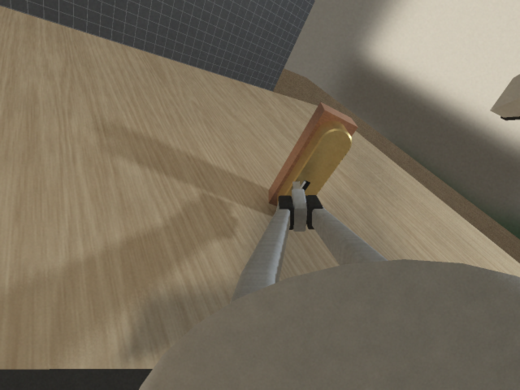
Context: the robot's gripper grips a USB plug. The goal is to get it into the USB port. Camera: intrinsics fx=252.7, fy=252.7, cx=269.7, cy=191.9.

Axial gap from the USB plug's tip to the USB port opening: 2.0 mm
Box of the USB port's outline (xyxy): [294, 179, 310, 196]
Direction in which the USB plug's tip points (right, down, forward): [0.00, -0.57, 0.82]
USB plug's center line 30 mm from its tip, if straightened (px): (299, 220)
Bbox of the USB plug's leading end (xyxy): [291, 181, 299, 196]
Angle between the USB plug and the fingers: 19°
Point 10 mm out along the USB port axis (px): (304, 197)
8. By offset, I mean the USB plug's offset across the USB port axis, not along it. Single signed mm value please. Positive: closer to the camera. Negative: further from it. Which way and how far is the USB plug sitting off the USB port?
1.6
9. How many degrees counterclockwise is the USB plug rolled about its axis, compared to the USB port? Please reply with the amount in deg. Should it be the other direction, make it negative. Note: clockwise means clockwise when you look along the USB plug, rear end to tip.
27
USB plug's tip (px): (295, 189)
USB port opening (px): (302, 188)
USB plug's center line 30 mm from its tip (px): (300, 220)
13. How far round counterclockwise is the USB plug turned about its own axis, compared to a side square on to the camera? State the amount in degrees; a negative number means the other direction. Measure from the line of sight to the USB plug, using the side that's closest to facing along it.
-9
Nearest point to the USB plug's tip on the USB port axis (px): (303, 190)
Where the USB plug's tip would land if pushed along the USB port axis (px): (295, 187)
